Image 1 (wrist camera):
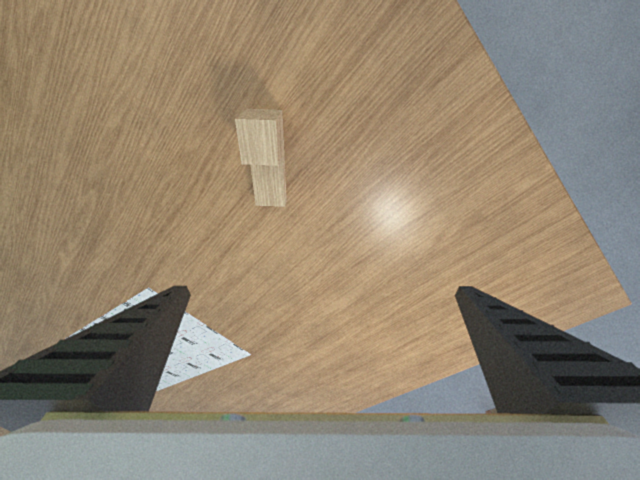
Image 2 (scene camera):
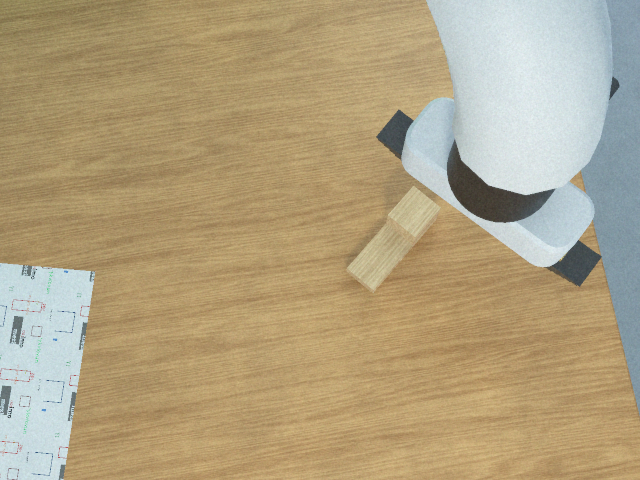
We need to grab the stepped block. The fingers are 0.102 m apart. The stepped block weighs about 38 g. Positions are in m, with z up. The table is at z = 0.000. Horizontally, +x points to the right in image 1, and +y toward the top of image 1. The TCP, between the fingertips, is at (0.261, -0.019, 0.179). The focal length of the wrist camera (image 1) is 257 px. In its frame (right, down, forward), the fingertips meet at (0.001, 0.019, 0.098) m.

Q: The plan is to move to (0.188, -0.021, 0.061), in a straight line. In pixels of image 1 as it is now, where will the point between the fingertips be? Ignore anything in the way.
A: (226, 173)

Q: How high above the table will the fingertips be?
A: 0.061 m

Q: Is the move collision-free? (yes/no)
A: yes

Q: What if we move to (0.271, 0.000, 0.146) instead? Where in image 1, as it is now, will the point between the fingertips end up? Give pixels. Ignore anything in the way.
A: (345, 204)

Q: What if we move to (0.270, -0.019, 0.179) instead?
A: (346, 290)

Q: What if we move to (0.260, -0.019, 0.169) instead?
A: (320, 272)
